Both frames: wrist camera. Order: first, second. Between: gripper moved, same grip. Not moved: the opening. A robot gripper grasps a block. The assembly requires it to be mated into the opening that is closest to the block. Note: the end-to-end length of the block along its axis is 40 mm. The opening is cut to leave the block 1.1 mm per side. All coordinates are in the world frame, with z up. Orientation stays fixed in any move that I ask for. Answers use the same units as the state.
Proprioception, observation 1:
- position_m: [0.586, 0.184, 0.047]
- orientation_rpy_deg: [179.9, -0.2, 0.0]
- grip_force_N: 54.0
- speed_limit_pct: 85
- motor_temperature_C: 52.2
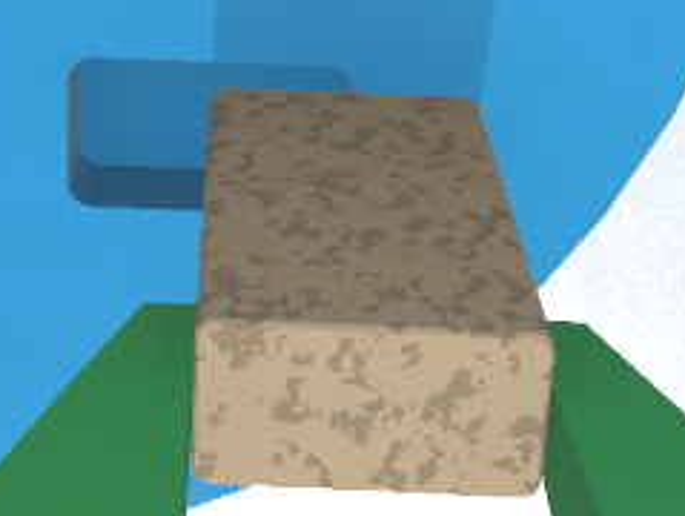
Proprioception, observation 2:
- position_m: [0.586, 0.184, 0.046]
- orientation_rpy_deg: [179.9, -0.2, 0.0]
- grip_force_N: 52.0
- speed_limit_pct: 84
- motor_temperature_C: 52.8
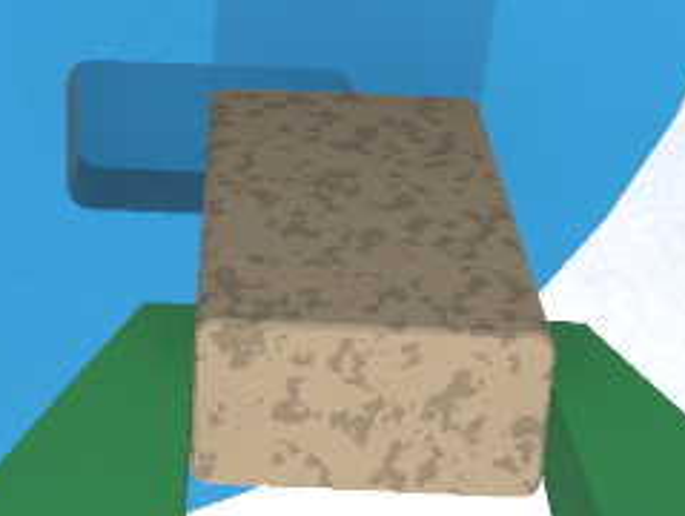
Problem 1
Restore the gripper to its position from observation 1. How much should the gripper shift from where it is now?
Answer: [0.000, 0.000, 0.001]
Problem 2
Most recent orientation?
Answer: [179.9, -0.2, 0.0]
